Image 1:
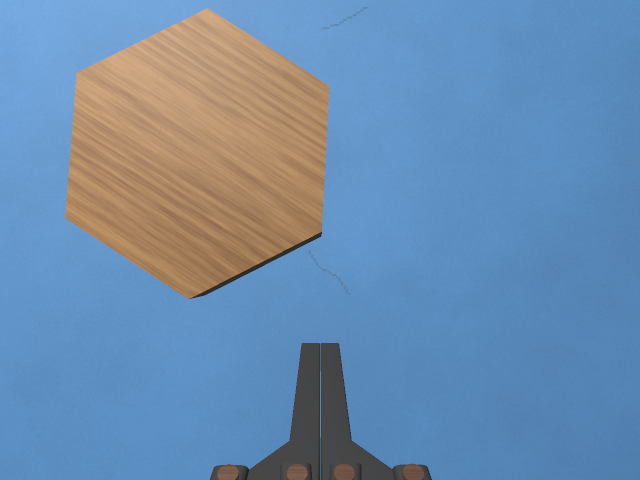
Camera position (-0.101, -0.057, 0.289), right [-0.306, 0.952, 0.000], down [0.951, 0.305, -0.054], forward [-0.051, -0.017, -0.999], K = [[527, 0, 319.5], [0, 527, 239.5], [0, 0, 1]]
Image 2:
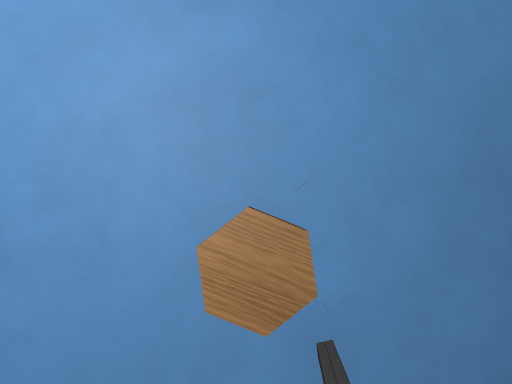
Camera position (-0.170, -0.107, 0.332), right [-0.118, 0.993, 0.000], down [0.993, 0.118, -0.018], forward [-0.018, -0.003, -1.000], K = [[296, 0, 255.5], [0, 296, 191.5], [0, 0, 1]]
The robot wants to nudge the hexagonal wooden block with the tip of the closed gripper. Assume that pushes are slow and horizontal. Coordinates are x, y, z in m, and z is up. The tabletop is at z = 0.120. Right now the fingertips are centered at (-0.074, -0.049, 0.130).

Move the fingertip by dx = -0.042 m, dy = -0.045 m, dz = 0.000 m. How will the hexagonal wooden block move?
It slides along with almost no turn.

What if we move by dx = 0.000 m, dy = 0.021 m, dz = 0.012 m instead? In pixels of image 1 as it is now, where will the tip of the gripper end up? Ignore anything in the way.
(393, 396)

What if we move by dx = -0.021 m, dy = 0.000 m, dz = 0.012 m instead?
(341, 300)

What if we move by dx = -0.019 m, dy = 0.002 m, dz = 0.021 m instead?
(352, 309)
